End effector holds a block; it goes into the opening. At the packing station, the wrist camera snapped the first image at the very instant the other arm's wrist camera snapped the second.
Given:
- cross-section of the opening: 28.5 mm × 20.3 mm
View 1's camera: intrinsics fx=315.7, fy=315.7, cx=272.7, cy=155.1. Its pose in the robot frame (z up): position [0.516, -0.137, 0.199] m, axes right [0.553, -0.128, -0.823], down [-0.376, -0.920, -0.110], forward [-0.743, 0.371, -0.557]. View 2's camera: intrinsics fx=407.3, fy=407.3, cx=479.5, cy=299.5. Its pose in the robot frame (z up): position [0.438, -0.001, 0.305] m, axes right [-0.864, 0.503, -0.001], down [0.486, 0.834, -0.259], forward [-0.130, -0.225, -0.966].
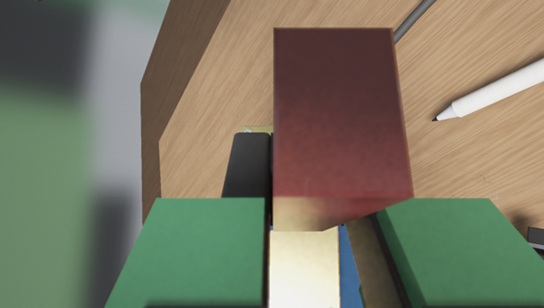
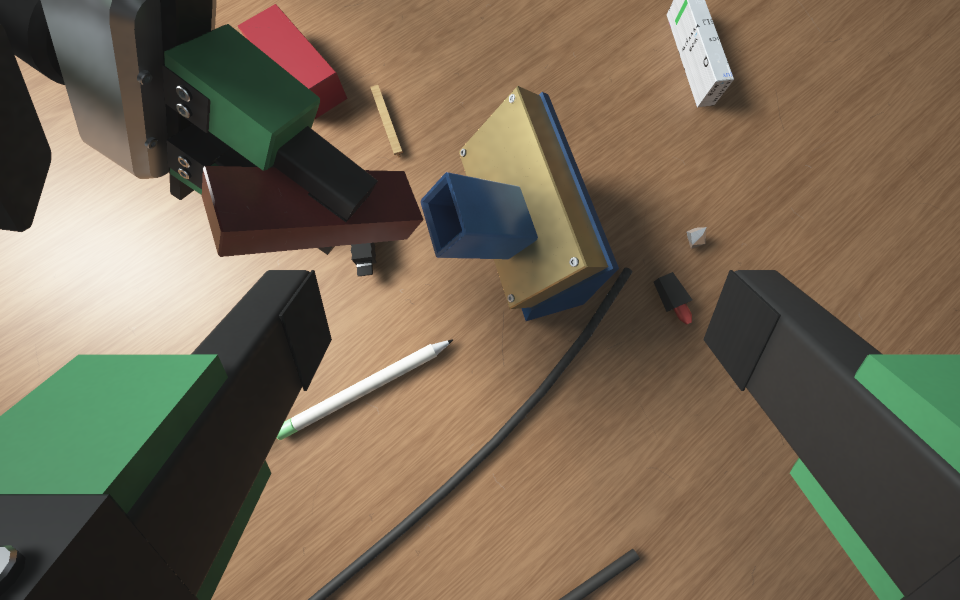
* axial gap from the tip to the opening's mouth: 20 mm

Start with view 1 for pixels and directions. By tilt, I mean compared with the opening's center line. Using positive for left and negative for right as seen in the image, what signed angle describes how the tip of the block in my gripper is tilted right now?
4°

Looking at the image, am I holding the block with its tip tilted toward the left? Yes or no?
Yes
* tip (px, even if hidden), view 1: [297, 196]
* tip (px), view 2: [407, 206]

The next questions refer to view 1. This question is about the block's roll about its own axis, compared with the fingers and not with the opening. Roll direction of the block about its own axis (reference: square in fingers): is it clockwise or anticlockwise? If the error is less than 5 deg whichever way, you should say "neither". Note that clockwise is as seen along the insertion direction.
neither
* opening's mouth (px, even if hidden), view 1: [295, 190]

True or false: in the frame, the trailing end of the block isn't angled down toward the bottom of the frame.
True

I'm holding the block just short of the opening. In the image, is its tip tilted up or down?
Down

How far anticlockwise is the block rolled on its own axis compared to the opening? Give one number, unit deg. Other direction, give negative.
1
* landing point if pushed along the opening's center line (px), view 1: [297, 198]
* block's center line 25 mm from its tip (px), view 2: [360, 207]
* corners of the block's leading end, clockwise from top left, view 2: [405, 173], [423, 219], [408, 237], [391, 193]
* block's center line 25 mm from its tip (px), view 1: [302, 184]
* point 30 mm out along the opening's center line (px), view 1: [295, 184]
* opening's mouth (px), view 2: [441, 215]
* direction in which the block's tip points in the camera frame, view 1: [0.00, 0.29, 0.96]
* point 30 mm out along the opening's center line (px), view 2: [391, 210]

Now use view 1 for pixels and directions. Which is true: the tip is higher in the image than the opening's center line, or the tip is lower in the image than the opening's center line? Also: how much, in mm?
4 mm lower

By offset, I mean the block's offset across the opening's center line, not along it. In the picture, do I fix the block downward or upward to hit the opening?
Fix it upward in the picture.
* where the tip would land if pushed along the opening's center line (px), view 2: [438, 209]

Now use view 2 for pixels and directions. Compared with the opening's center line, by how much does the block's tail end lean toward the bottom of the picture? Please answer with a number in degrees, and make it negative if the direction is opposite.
7

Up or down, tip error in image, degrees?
Up 7°
